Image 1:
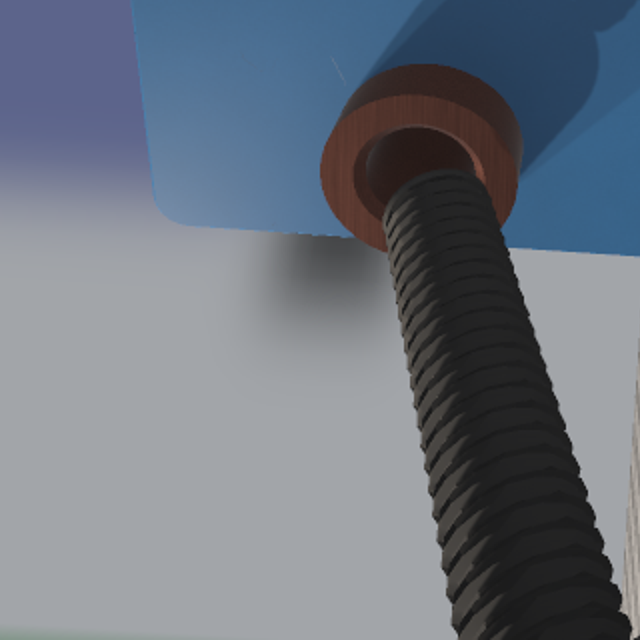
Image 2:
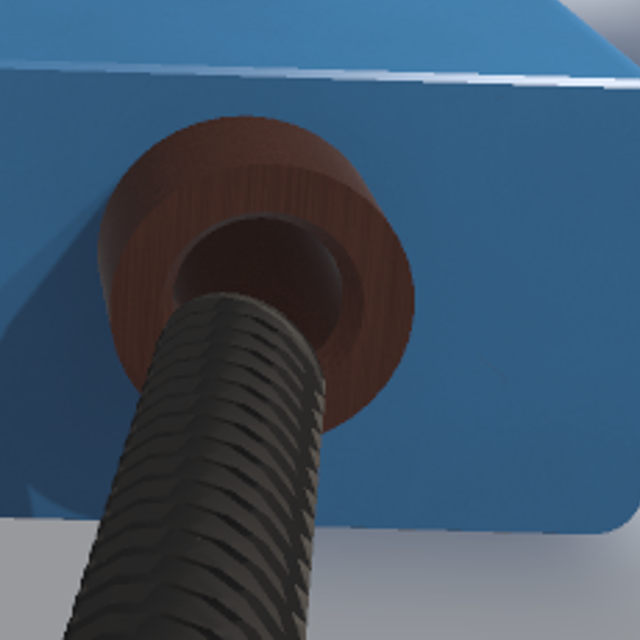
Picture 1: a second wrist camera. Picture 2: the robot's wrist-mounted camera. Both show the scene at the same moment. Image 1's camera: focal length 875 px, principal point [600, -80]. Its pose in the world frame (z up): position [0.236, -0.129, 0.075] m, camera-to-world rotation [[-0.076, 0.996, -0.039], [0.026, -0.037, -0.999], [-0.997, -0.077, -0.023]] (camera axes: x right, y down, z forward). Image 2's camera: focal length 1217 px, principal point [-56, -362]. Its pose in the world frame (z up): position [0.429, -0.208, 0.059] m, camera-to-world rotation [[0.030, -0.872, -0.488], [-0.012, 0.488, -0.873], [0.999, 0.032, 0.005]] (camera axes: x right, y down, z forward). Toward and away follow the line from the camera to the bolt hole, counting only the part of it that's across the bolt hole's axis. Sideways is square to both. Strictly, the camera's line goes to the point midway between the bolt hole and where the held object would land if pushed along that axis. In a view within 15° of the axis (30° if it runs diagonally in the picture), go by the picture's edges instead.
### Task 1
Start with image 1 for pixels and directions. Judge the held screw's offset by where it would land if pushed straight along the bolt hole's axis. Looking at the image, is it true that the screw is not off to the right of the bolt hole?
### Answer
No
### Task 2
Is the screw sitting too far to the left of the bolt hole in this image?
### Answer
No
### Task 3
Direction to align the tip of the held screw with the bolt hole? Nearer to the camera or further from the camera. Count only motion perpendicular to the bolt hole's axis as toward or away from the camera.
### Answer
Further
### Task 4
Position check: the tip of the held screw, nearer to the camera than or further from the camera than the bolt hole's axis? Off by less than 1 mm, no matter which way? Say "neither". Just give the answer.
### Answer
Nearer
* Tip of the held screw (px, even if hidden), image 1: [436, 208]
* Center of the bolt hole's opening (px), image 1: [418, 180]
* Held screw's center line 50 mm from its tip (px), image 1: [502, 469]
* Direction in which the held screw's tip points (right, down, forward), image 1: [-0.33, -0.43, 0.84]
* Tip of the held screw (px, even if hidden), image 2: [238, 372]
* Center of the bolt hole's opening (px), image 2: [262, 307]
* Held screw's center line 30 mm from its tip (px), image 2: [202, 558]
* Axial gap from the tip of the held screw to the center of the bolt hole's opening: 9.6 mm
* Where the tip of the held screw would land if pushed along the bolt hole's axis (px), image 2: [220, 317]
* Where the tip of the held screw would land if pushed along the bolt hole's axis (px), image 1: [445, 175]
